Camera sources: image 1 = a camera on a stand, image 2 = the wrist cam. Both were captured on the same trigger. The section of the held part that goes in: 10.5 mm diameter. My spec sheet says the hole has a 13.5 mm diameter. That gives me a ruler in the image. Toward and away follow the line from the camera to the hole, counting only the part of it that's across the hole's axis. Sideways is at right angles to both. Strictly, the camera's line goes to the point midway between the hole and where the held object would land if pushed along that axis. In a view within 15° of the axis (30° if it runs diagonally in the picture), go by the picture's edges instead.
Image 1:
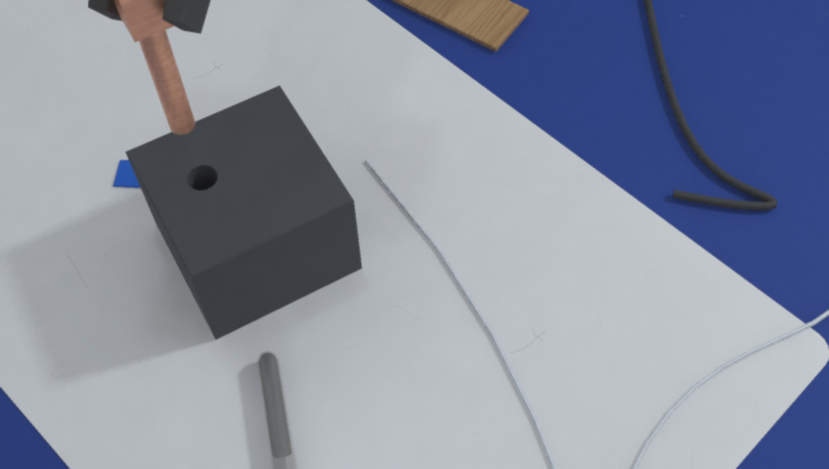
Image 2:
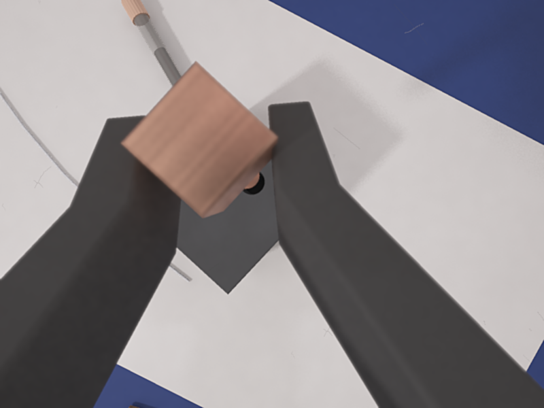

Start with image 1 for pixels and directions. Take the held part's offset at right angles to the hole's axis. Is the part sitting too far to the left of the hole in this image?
Yes
